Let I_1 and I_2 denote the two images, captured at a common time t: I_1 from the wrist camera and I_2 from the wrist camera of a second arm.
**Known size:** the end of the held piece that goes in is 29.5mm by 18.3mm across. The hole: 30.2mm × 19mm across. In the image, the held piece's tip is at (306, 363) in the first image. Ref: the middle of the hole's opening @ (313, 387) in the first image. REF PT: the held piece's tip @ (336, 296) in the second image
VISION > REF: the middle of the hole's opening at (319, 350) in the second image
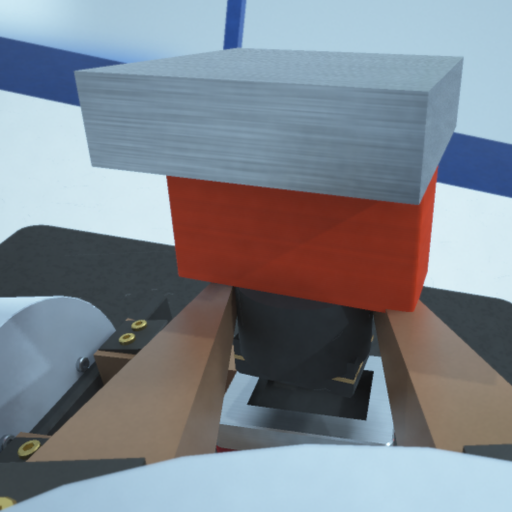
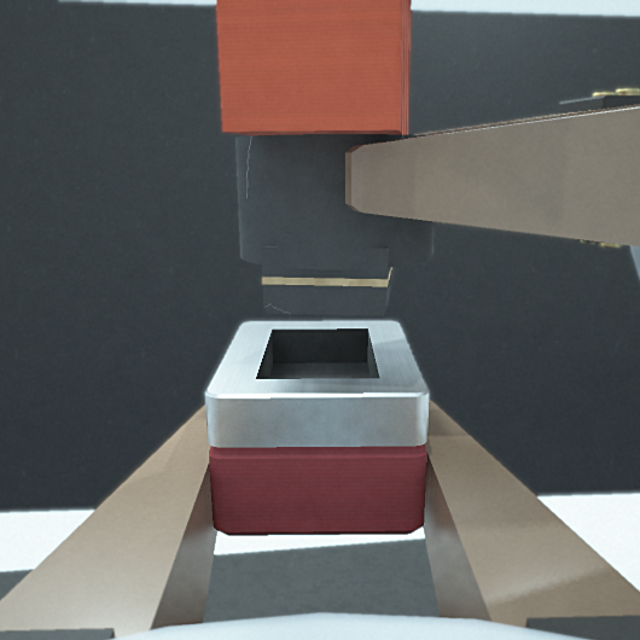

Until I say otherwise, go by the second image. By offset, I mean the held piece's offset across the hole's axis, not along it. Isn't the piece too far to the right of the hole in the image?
Yes
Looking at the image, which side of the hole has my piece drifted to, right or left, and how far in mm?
Right, 3.1 mm
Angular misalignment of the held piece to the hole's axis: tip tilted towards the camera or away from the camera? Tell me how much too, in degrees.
0.0°
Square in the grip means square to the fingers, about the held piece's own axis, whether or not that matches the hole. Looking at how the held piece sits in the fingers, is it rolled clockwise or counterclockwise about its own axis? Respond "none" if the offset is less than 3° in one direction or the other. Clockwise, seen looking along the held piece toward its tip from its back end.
Clockwise
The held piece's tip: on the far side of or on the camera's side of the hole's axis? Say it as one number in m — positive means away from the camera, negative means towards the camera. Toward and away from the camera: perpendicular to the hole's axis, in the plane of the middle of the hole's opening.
-0.0012
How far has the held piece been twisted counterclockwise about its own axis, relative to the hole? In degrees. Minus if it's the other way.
-7.9
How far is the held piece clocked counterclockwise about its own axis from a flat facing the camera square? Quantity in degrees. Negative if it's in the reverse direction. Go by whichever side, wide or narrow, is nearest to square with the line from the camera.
-7.2
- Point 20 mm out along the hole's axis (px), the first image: (312, 322)
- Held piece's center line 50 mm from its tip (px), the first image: (303, 169)
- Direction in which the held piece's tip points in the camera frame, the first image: [-0.01, 0.91, 0.41]
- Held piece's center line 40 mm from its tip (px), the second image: (336, 37)
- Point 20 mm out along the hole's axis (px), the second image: (317, 235)
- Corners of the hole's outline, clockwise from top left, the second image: (272, 329), (368, 328), (379, 378), (255, 379)
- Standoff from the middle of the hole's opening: 0.0100 m
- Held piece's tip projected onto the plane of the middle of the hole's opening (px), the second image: (336, 352)
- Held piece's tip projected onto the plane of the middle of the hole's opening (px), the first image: (306, 394)
